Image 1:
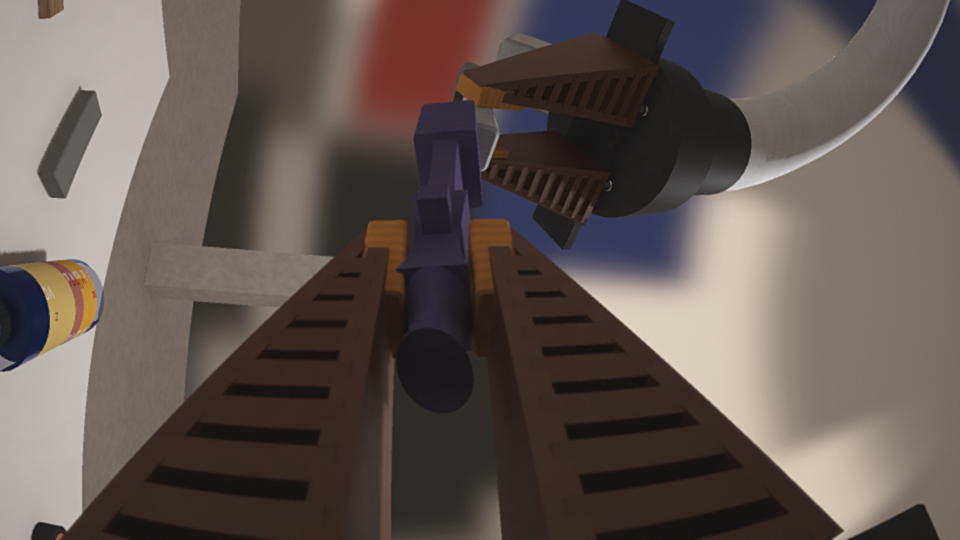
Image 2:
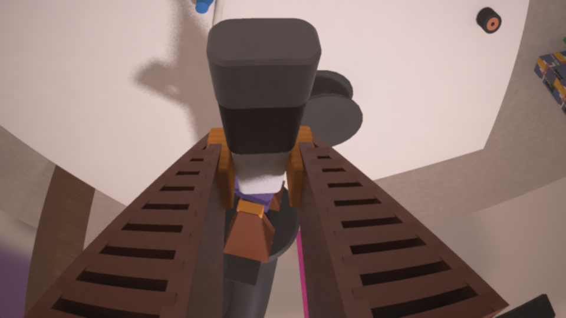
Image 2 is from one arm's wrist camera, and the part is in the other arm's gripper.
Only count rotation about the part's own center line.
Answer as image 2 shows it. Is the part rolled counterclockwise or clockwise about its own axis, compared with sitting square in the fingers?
Clockwise
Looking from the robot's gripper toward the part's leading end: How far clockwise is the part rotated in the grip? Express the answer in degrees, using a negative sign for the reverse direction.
-7
